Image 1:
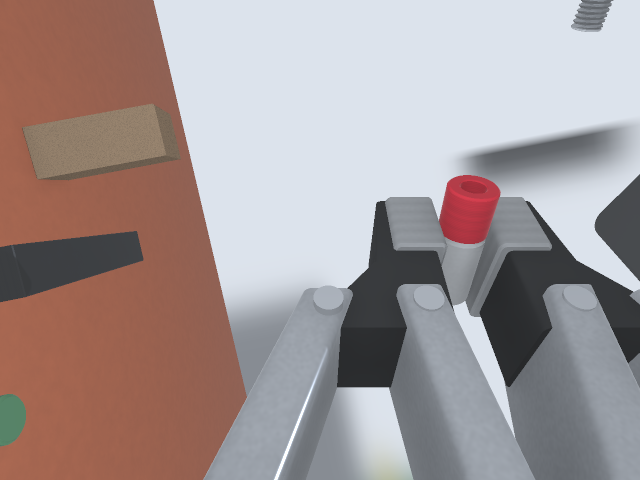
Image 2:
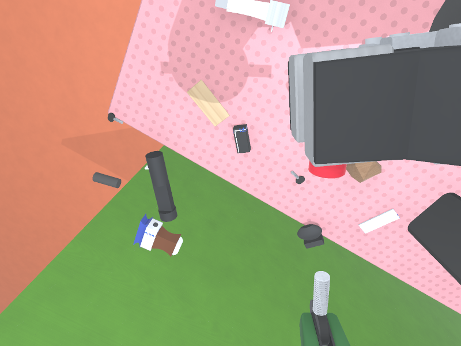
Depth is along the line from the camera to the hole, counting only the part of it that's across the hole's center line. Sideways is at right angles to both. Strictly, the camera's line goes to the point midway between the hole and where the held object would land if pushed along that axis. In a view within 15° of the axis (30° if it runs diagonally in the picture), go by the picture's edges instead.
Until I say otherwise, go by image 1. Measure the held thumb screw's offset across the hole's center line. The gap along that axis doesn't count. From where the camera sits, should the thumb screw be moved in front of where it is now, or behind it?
in front
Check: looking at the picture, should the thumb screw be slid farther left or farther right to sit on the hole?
Farther left
